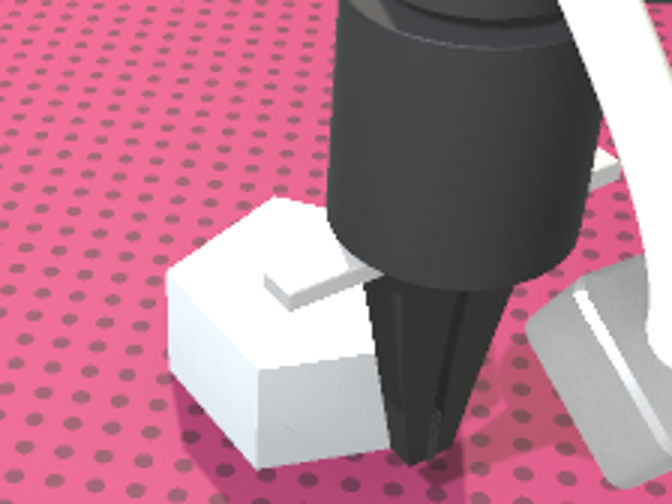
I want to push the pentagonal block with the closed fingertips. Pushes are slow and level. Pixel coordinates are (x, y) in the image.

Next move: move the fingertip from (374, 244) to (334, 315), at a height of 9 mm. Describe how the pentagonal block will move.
It slides along with almost no turn.
